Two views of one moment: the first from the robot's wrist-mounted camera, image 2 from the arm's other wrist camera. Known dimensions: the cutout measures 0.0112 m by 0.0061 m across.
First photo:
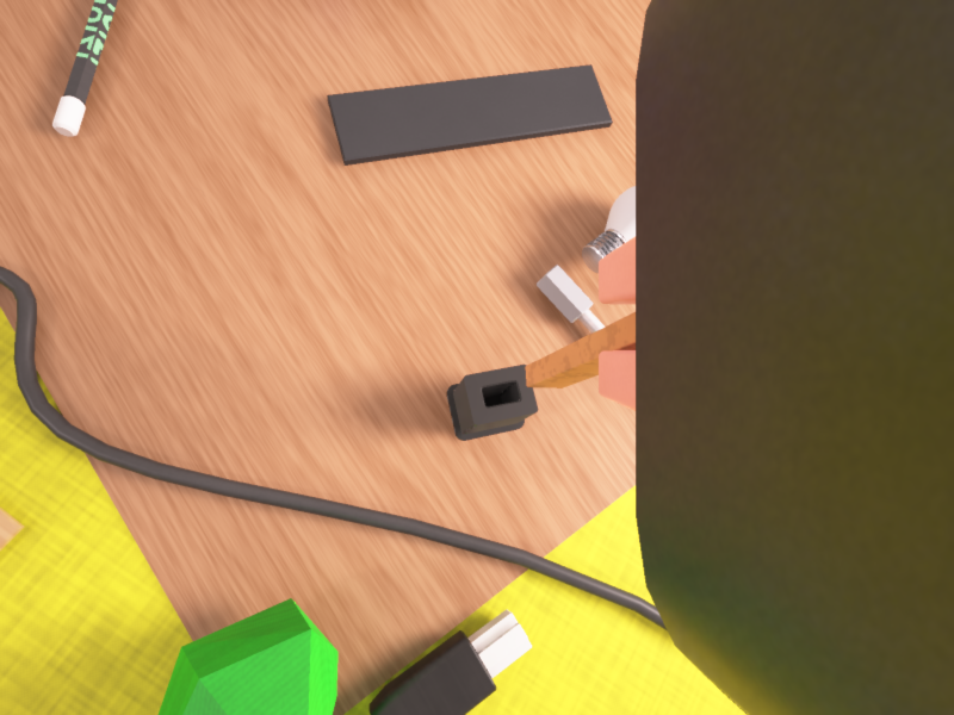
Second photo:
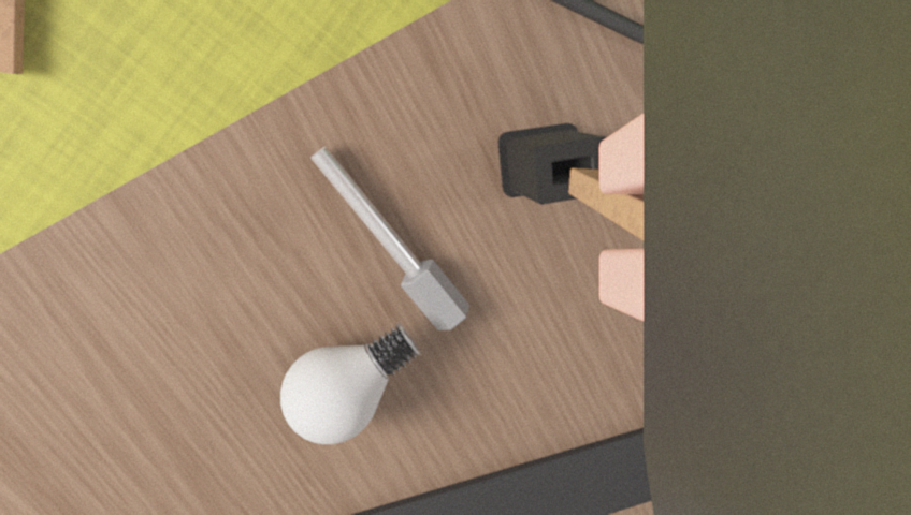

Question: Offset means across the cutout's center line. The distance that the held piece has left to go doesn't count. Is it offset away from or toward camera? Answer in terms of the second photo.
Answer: Toward

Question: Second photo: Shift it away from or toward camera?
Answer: Away

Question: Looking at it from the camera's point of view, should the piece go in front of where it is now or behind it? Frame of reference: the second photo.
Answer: behind

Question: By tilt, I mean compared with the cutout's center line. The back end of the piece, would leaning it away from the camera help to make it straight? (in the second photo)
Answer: Yes

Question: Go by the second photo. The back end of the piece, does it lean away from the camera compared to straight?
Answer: No

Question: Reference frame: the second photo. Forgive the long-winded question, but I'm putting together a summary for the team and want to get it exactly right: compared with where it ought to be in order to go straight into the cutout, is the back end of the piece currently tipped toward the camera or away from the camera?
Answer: Toward

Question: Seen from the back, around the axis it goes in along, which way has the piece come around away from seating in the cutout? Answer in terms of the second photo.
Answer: Clockwise

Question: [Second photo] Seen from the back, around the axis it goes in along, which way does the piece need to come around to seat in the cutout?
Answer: Counterclockwise
